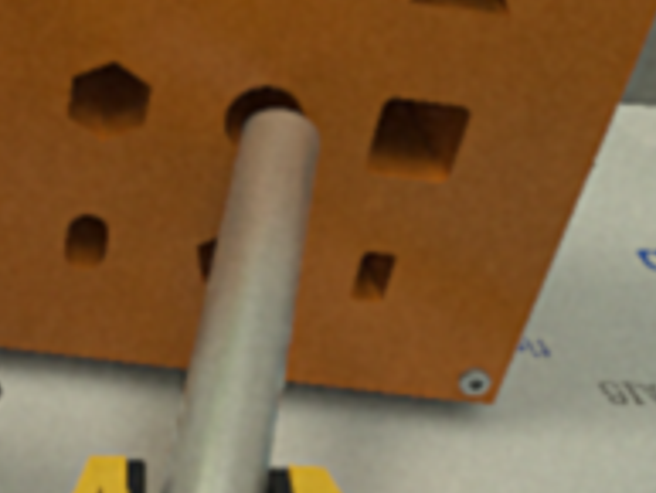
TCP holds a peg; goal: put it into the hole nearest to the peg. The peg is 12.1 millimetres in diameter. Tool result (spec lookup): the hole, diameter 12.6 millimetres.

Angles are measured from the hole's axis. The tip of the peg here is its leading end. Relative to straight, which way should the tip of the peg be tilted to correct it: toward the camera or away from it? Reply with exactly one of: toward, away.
away
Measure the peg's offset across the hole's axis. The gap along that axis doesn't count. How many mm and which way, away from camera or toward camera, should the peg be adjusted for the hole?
2 mm toward the camera.
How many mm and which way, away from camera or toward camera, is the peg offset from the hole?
2 mm away from the camera.
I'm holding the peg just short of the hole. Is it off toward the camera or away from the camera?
It's off away from the camera.
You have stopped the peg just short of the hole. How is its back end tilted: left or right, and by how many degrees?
Left, 17°
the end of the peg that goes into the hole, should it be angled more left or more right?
left
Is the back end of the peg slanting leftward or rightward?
It slants leftward.
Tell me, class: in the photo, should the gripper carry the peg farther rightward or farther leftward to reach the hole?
It should carry it farther leftward.
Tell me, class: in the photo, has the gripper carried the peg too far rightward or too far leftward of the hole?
It has carried it too far rightward.
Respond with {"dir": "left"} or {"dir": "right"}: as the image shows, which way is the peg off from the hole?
{"dir": "right"}
